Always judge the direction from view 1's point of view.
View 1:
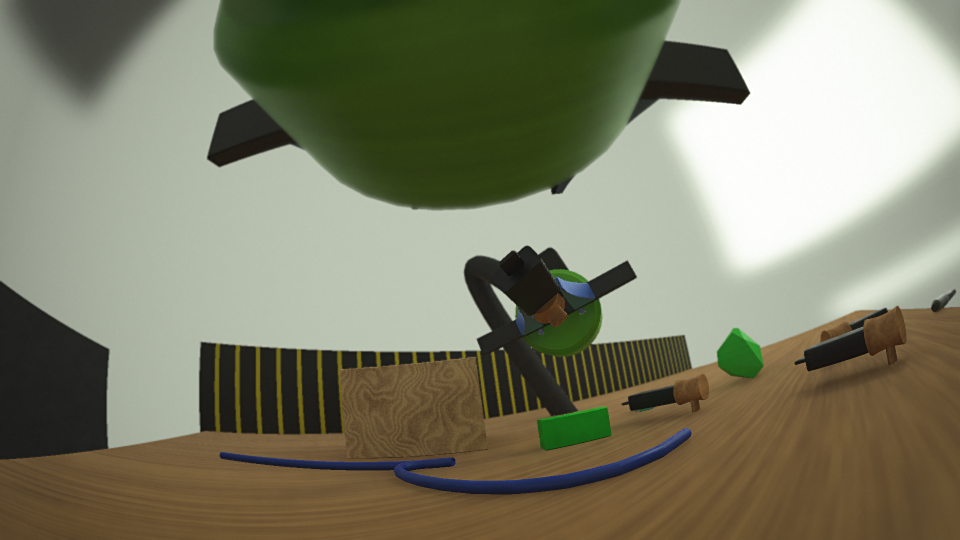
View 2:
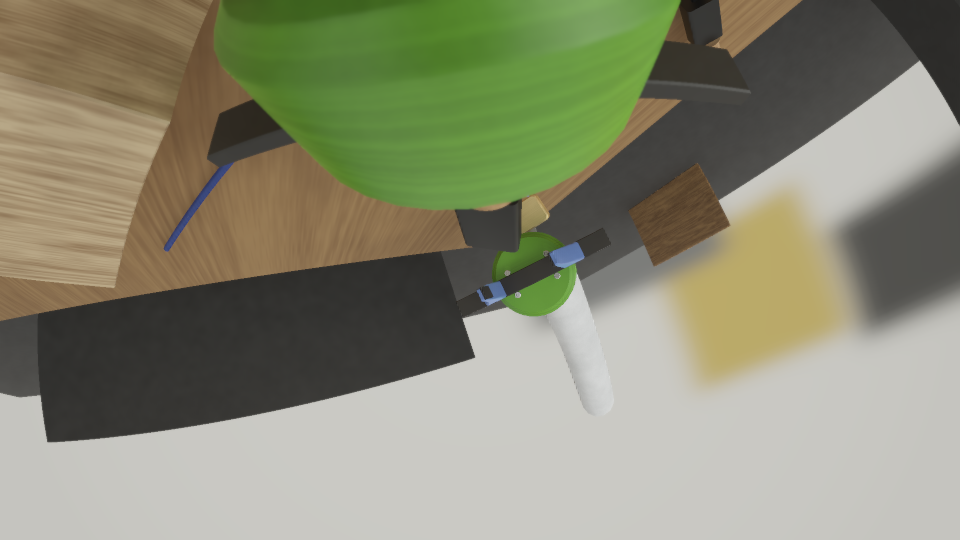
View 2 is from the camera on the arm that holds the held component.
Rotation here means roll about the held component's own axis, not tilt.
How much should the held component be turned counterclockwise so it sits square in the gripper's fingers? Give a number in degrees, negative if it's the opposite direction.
-15
